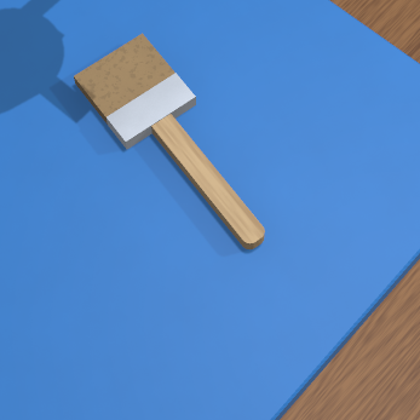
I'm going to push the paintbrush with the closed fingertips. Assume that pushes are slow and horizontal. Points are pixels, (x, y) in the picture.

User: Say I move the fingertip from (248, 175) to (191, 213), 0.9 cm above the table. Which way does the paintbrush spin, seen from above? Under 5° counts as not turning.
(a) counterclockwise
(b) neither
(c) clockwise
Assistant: c

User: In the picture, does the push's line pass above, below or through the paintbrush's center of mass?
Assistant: Below it

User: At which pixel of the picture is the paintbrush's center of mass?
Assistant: (160, 121)

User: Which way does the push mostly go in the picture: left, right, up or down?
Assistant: left
